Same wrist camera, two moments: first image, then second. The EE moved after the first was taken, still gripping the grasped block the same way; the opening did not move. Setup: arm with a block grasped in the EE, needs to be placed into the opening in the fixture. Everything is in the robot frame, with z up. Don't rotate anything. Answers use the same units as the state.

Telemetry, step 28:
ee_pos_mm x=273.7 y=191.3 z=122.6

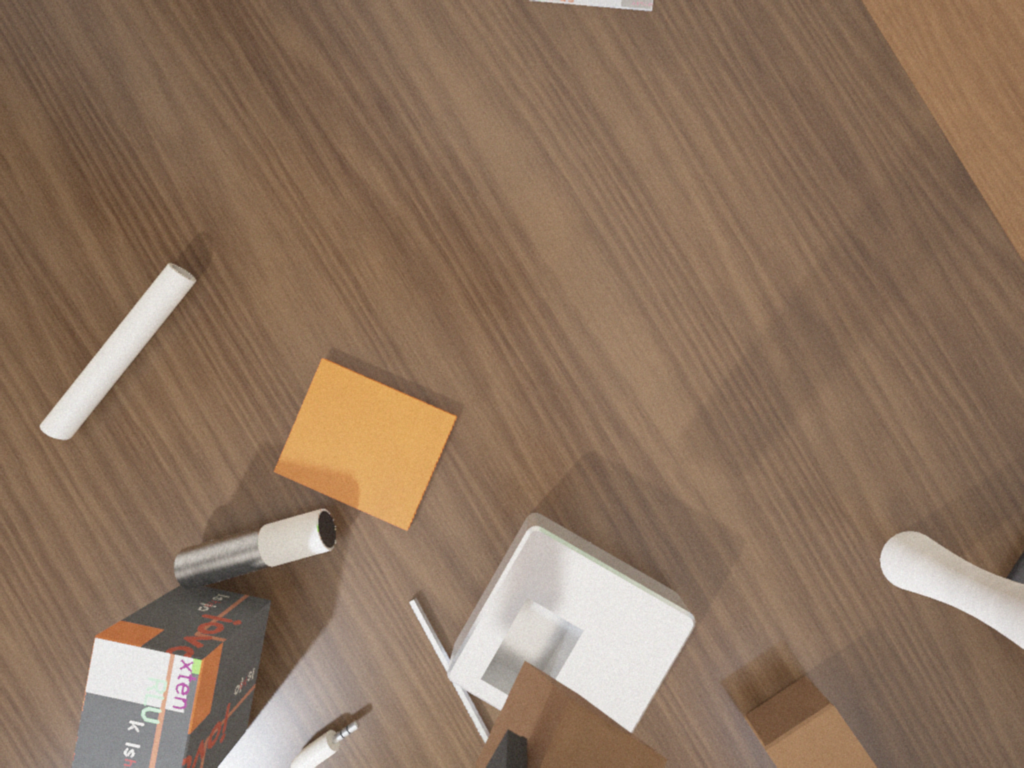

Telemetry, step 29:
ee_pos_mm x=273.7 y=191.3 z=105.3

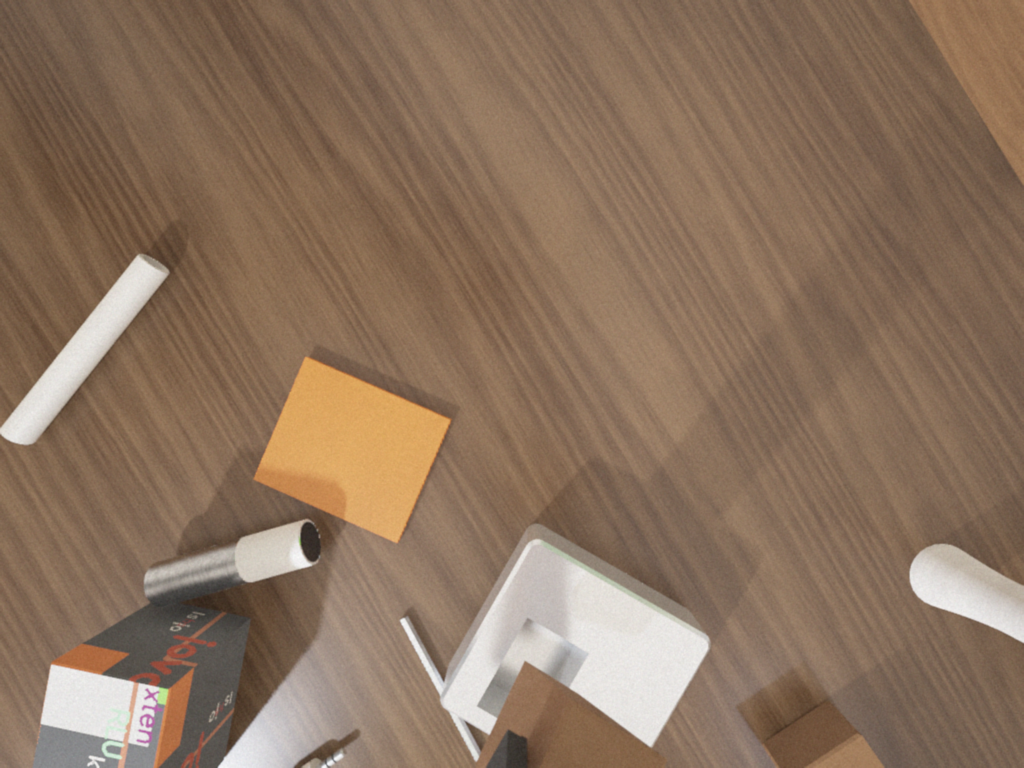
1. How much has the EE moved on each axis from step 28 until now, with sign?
x=0.0 y=0.0 z=-17.3
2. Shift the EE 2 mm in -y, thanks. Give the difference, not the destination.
x=0.0 y=-2.0 z=0.0
